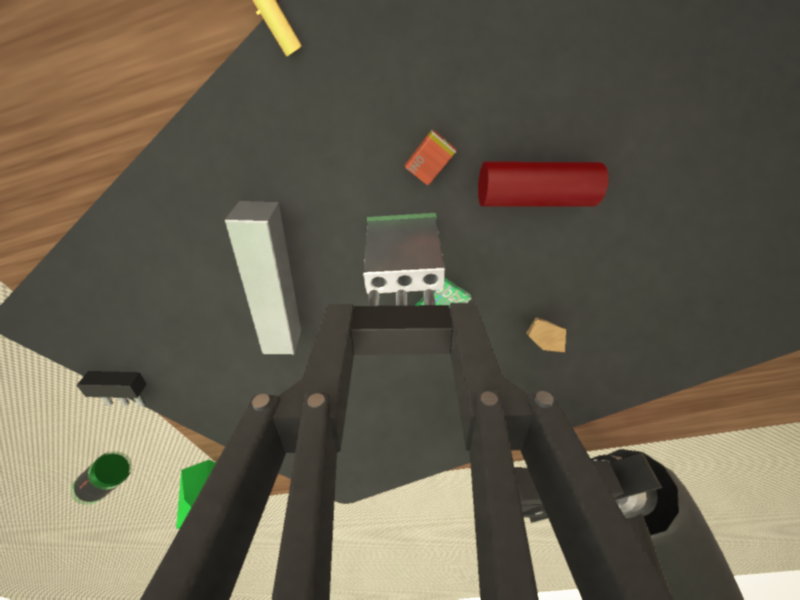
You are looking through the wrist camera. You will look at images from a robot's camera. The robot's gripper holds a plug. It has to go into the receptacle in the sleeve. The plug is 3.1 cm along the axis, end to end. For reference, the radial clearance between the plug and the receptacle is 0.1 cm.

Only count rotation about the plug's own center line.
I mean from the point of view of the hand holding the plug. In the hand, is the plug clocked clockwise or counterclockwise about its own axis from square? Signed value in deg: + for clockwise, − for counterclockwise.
0.0
